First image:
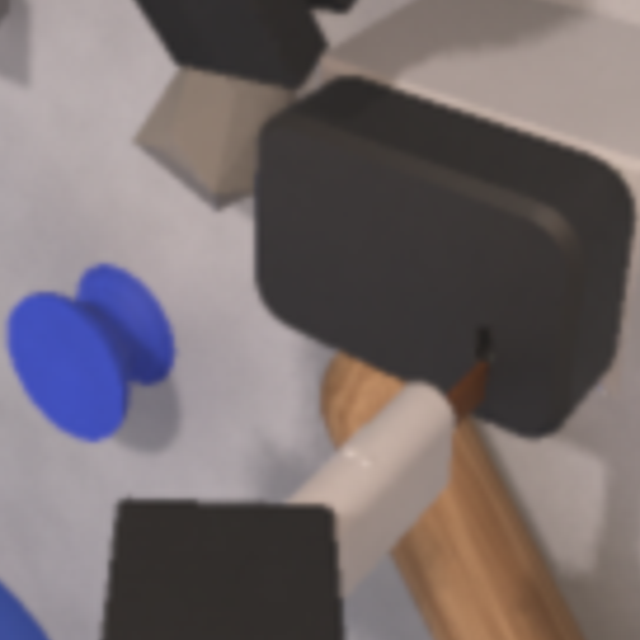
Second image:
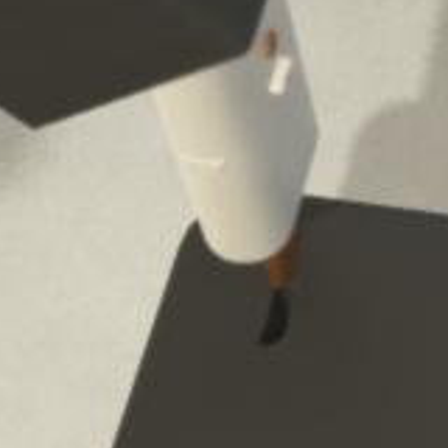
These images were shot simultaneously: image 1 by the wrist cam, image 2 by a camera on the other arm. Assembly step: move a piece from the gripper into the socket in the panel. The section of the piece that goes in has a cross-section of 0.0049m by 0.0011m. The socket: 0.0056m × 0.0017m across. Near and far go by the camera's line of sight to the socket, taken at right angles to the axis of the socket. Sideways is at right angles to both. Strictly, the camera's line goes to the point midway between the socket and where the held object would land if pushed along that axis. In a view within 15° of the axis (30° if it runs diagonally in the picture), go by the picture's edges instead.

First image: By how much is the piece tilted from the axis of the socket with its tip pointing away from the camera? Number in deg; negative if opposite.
0
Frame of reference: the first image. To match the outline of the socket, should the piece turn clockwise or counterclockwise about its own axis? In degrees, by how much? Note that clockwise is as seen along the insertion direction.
0°
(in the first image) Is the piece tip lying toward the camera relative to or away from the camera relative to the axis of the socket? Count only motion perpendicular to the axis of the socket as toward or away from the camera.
Away
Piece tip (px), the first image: [482, 378]
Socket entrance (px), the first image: [483, 346]
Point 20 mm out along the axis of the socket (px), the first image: [387, 443]
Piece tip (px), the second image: [288, 262]
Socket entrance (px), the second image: [278, 311]
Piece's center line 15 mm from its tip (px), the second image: [257, 161]
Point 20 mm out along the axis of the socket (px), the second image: [234, 175]
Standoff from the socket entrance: 0 mm
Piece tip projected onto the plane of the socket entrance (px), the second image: [288, 263]
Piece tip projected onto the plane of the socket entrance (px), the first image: [482, 377]
